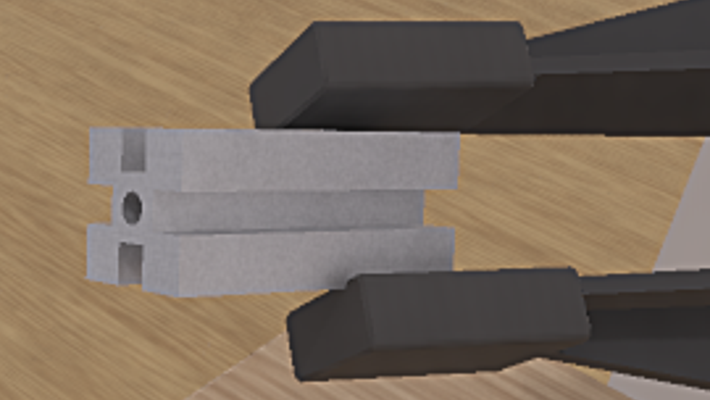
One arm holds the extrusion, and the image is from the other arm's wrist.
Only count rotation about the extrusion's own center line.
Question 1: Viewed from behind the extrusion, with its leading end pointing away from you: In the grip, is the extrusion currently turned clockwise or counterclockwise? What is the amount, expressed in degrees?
21 degrees counterclockwise
